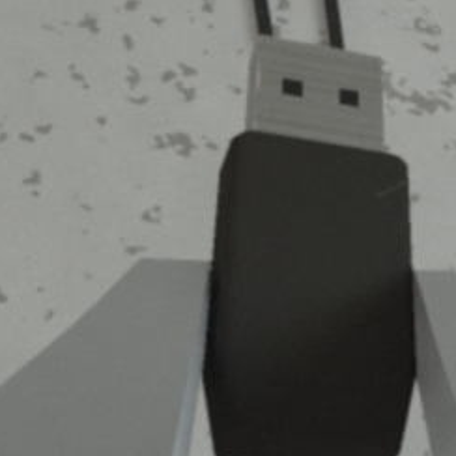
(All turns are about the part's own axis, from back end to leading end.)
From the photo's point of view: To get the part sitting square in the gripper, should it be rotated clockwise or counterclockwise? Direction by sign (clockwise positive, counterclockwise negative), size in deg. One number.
-12
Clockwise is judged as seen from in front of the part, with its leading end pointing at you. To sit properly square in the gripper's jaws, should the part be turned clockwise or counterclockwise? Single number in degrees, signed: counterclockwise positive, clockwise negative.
-12
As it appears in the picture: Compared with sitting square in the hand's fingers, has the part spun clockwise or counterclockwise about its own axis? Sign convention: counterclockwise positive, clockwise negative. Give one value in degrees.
-12
